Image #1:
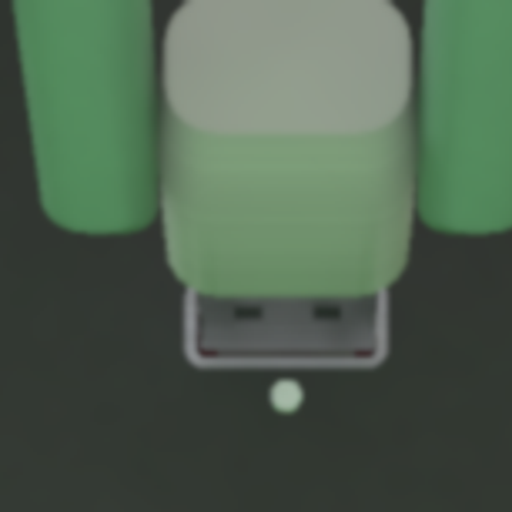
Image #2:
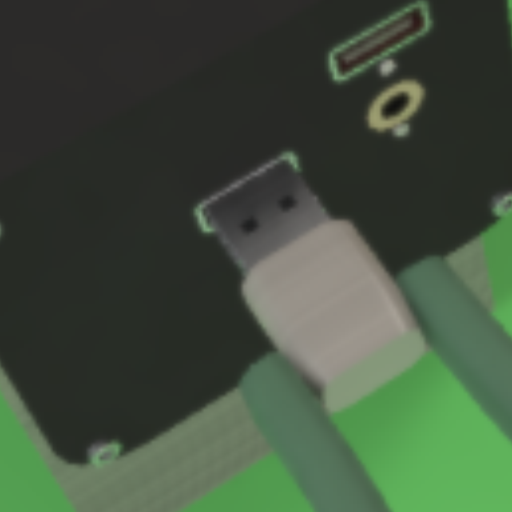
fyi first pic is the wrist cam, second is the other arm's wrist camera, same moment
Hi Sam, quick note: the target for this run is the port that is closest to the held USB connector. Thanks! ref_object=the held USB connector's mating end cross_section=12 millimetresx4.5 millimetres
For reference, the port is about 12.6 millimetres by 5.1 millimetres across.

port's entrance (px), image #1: (286, 322)
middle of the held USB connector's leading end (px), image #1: (287, 320)
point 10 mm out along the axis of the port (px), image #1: (286, 250)
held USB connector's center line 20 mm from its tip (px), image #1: (287, 163)
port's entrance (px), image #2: (248, 192)
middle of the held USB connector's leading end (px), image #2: (249, 192)
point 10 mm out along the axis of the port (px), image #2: (288, 248)
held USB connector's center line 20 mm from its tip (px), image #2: (330, 307)
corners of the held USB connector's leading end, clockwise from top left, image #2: (203, 207), (288, 157), (294, 177), (211, 226)
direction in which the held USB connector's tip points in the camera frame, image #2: [-0.57, -0.63, 0.52]
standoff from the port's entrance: 0 mm
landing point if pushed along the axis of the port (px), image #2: (249, 191)
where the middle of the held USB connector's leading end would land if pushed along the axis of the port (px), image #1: (287, 321)

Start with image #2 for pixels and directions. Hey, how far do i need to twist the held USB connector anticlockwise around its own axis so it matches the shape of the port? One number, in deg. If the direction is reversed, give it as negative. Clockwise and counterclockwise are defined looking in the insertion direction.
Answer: 0

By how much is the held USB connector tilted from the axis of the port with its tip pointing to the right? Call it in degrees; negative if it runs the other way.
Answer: 0

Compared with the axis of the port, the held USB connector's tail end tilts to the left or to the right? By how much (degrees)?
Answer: 0 deg

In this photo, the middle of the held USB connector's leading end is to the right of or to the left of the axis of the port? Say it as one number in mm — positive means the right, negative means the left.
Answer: 0
